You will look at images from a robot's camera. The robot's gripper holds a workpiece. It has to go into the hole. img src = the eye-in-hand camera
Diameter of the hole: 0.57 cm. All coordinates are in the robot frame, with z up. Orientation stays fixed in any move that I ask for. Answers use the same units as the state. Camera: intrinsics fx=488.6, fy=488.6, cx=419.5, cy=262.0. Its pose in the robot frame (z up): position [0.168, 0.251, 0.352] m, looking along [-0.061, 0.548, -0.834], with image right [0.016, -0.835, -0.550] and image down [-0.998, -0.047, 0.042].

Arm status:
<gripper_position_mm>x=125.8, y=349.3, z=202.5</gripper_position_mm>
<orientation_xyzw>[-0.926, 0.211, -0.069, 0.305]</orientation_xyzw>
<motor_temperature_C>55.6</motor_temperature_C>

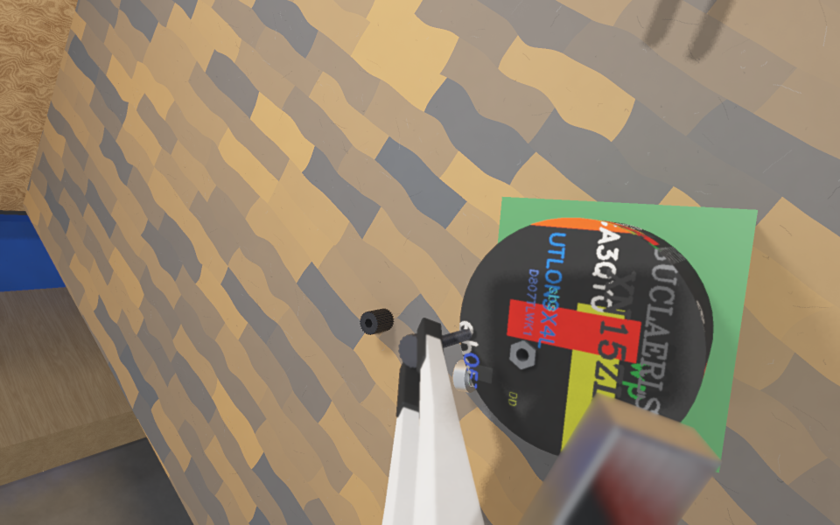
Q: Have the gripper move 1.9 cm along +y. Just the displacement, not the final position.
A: x=0.0, y=19.0, z=0.0

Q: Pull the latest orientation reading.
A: [-0.926, 0.211, -0.069, 0.305]
